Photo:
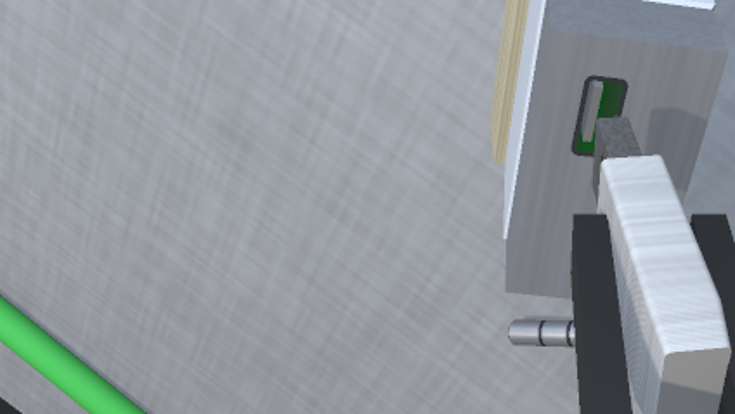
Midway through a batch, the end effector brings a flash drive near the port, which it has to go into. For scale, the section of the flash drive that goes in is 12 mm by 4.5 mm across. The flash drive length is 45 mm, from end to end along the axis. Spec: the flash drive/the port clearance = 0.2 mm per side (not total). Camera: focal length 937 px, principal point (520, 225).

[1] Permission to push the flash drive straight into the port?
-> Not yet. Swing the flash drive's rear end 6 deg to the left and 4 deg nearer to the camera, pivoting on its tip. Turn it 8 deg clockwise, as seen from its rear end. Move the flash drive 0.9 mm to the left. Then slide it straight in.
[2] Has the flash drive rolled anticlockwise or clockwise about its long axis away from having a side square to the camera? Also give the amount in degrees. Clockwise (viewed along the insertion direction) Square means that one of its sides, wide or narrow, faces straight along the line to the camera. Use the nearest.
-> 19 deg clockwise
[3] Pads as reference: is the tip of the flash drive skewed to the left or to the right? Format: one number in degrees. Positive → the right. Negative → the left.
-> -7
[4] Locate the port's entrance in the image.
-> (598, 118)
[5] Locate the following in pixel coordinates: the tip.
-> (609, 151)
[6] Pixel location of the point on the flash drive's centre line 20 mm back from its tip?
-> (639, 243)
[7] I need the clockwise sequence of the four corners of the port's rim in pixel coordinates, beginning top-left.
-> (590, 80), (623, 84), (606, 154), (575, 150)
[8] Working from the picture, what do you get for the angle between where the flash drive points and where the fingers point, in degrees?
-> 8
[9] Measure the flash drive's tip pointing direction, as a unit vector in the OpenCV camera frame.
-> [-0.12, -0.64, 0.76]
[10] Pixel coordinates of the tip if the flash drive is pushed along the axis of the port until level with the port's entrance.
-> (604, 118)
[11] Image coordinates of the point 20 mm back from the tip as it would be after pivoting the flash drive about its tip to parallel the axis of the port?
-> (621, 237)
